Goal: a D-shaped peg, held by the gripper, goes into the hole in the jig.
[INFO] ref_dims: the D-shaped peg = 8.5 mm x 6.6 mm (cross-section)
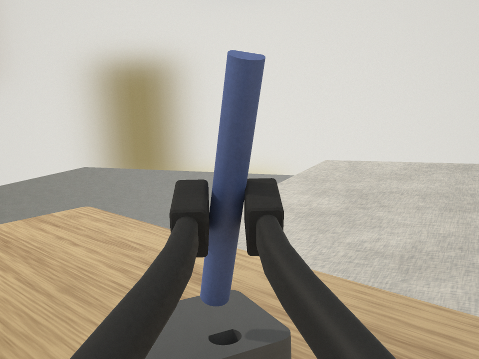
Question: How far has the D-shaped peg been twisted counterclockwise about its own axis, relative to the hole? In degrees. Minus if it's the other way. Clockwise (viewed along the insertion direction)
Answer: -33
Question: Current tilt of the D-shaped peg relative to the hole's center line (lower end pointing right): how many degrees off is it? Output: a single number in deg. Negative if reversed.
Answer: -9
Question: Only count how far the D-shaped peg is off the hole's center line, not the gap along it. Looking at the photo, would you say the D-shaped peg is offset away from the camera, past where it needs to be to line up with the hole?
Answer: Yes
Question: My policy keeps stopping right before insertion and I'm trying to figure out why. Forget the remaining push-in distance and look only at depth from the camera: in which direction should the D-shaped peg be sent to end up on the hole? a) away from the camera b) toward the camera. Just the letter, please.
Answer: b
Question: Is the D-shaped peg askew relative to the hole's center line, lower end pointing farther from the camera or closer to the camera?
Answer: Farther
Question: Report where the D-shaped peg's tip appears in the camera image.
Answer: (214, 296)
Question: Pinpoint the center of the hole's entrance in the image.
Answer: (225, 336)
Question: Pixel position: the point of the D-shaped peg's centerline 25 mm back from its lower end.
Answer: (224, 223)
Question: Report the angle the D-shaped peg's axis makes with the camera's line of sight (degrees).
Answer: 49
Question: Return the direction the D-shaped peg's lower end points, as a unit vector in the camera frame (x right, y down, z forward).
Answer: [-0.12, 0.87, 0.47]
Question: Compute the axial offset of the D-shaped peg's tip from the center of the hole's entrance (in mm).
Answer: 11.2
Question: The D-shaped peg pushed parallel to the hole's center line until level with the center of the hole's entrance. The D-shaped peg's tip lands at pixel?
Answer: (216, 332)
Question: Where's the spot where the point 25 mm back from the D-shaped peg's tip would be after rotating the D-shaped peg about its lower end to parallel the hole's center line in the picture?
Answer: (209, 211)
